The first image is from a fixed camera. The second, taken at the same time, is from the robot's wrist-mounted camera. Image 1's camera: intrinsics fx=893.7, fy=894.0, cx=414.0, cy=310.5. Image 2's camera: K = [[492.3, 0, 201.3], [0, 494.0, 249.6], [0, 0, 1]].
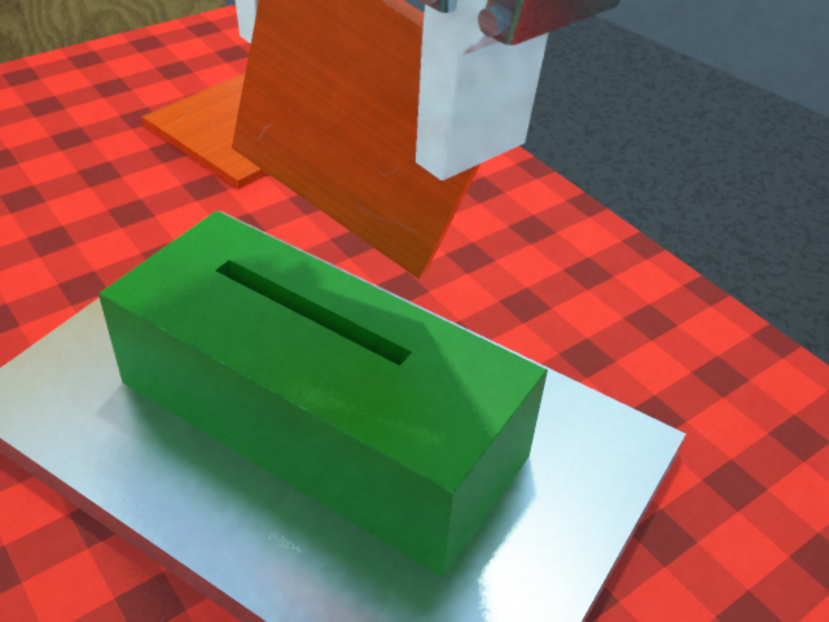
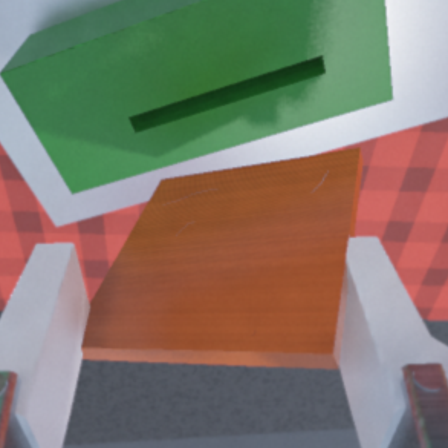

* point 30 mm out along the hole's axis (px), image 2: [228, 142]
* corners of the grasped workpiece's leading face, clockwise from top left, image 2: [161, 178], [360, 146], [363, 161], [167, 189]

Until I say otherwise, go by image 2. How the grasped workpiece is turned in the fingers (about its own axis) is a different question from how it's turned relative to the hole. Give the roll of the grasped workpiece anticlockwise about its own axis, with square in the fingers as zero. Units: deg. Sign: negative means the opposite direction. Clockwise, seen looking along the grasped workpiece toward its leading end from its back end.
21

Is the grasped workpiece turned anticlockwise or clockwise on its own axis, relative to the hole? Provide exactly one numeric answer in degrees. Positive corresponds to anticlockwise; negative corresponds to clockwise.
3

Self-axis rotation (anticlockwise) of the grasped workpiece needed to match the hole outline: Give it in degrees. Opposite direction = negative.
-3
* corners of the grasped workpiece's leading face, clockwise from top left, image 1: [231, 148], [242, 140], [427, 270], [418, 280]
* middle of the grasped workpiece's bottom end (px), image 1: [328, 208]
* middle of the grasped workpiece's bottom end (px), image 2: [253, 170]
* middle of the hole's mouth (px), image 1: [309, 309]
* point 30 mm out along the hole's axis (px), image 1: [305, 223]
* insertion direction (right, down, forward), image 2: [-0.01, -0.66, 0.76]

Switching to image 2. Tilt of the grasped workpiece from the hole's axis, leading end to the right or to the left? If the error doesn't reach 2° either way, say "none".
right

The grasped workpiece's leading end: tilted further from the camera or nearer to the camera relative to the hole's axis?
nearer
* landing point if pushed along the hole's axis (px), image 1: [330, 276]
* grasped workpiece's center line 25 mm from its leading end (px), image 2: [233, 225]
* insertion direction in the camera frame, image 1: [-0.04, 0.73, 0.69]

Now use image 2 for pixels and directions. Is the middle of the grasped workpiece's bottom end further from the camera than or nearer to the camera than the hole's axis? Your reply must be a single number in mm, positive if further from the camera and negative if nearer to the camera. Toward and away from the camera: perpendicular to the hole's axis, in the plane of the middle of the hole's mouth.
13.7

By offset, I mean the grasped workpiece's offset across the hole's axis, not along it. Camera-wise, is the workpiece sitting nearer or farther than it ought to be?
farther
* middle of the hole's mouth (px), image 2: [224, 96]
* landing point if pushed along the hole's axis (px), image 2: [247, 132]
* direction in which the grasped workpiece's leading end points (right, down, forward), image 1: [-0.29, 0.56, 0.77]
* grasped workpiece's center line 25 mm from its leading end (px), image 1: [350, 142]

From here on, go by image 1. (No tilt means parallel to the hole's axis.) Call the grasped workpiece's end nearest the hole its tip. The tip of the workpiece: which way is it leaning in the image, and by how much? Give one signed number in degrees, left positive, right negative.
13°
